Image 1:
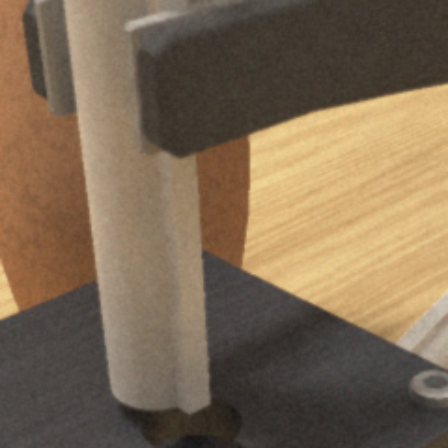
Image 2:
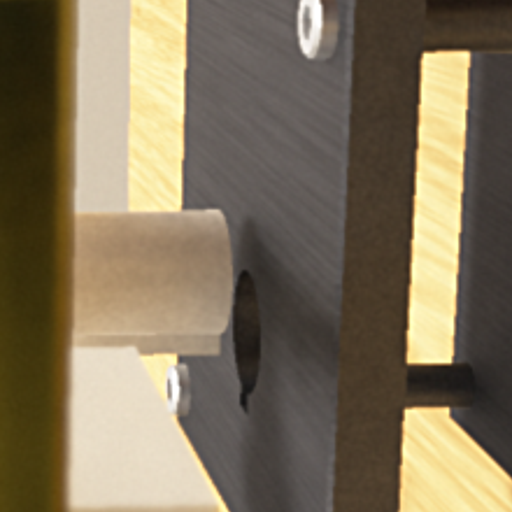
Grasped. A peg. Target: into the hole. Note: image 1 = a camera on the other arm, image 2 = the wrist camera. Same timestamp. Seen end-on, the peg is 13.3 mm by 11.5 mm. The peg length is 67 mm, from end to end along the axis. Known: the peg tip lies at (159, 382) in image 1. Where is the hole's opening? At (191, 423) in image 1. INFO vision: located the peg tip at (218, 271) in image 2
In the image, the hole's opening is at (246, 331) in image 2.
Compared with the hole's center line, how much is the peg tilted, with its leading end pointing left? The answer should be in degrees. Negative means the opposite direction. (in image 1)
0
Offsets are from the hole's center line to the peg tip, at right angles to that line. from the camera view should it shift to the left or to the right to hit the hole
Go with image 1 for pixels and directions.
to the right
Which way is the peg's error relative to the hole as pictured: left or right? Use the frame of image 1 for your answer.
Left
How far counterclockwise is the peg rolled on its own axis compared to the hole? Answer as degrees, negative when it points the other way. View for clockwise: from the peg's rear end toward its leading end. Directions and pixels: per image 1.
-1
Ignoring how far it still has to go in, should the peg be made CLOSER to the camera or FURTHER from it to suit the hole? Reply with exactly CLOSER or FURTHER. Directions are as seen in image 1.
CLOSER
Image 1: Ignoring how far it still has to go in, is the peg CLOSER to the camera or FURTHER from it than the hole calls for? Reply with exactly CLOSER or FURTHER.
FURTHER
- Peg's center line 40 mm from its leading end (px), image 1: (128, 29)
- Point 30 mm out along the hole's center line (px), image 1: (173, 174)
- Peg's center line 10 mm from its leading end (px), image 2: (111, 273)
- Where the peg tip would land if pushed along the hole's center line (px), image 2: (248, 271)
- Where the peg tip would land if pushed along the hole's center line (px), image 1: (161, 401)
